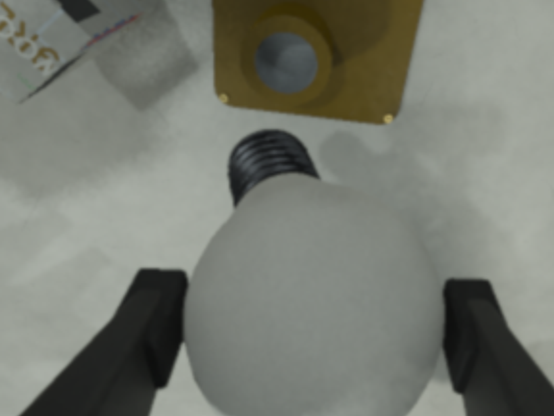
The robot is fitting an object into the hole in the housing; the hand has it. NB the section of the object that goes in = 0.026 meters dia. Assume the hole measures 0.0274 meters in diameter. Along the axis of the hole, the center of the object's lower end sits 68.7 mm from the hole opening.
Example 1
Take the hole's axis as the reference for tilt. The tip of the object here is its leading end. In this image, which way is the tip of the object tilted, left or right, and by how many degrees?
Left, 17.5 degrees
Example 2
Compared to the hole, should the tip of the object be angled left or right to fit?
Right.
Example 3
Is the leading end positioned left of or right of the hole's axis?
right
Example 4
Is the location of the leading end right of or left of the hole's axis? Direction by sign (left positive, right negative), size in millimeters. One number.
-3.7
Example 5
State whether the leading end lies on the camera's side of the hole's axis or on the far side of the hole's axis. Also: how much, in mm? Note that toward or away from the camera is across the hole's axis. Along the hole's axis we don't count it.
far side, 8.7 mm
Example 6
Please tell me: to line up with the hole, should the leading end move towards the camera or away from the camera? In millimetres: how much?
towards, 8.7 mm
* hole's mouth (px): (286, 63)
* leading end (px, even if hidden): (268, 163)
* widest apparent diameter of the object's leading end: 76 px
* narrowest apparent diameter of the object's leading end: 62 px
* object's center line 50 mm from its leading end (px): (308, 281)
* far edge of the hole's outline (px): (278, 91)
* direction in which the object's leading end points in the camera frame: [-0.33, -0.53, 0.78]
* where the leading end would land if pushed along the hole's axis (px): (289, 84)
